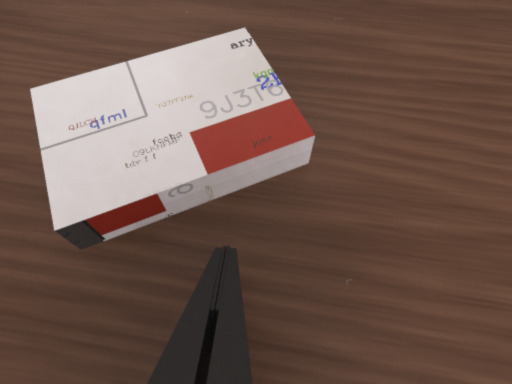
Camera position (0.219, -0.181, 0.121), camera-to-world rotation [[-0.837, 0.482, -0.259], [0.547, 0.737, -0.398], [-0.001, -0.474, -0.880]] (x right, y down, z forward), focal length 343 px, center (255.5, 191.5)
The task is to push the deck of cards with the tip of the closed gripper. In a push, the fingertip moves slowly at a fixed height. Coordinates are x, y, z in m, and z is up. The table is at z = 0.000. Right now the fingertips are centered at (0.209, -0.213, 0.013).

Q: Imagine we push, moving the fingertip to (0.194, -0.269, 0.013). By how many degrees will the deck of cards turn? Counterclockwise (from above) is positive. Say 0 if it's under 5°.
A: 9

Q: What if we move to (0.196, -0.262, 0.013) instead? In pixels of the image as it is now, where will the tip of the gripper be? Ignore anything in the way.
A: (192, 140)

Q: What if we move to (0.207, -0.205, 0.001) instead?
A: (246, 289)

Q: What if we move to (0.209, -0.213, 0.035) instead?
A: (220, 241)

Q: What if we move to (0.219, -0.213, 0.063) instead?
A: (163, 212)

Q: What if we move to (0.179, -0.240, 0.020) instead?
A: (260, 149)
